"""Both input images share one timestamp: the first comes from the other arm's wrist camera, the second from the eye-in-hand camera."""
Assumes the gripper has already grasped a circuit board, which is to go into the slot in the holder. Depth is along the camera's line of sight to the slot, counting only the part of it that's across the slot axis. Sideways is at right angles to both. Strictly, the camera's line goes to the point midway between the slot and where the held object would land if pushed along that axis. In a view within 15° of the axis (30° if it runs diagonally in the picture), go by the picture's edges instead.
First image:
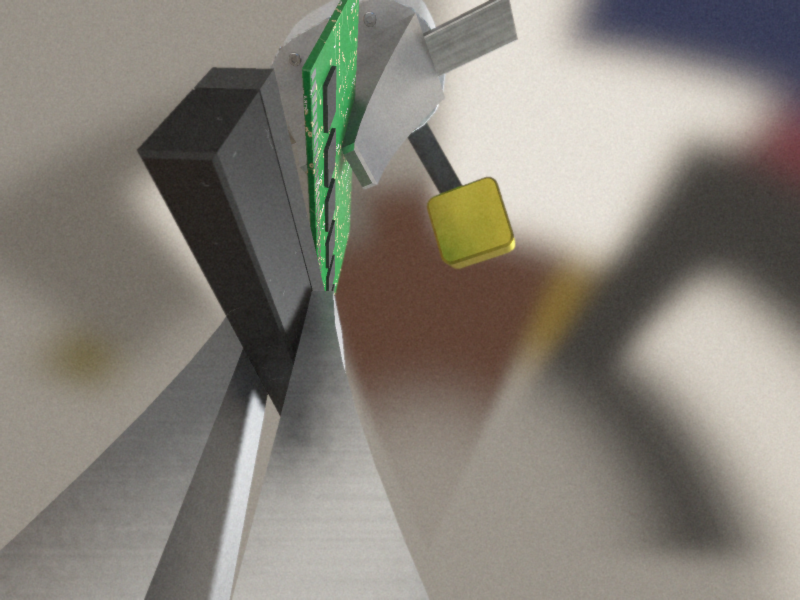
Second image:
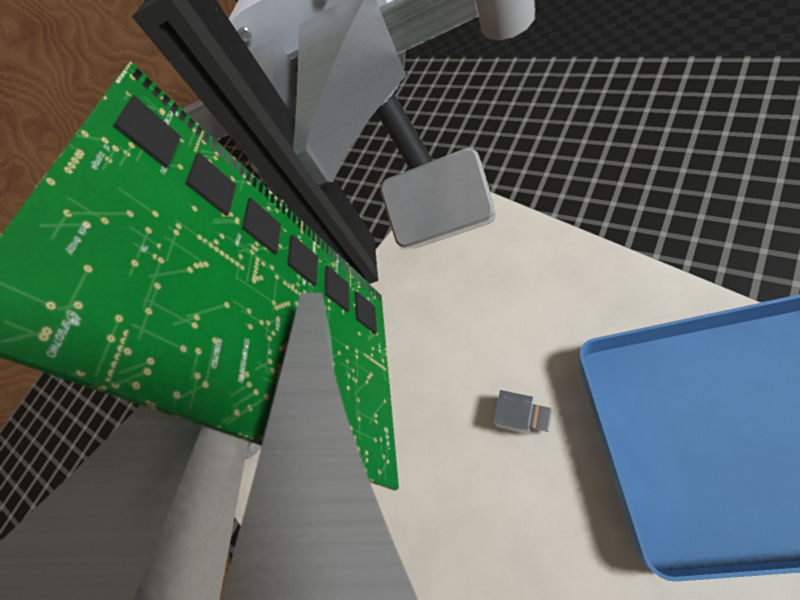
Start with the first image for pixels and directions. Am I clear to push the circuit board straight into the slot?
No. Twist the circuit board 8 degrees clockwise, as seen from its rear end. Then slide it straight in.

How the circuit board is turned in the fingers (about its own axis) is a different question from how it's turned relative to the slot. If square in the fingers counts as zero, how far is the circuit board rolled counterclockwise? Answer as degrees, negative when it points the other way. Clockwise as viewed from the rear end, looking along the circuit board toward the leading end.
+31
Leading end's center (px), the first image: (314, 257)
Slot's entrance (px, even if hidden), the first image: (305, 289)
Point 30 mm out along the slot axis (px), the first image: (328, 211)
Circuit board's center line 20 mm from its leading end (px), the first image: (328, 209)
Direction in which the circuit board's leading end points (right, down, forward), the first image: [-0.06, 0.76, -0.64]
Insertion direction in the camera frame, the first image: [-0.06, 0.77, -0.64]
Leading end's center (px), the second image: (289, 211)
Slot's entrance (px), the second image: (291, 187)
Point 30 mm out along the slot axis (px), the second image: (284, 261)
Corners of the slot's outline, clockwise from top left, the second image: (163, 32), (172, 26), (364, 276), (358, 278)
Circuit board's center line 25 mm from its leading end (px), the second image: (281, 279)
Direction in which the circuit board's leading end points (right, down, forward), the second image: [-0.11, -0.78, 0.62]
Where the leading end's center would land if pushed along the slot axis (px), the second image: (291, 188)
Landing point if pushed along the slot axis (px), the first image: (305, 289)

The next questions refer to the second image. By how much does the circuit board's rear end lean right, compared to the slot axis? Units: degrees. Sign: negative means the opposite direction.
0
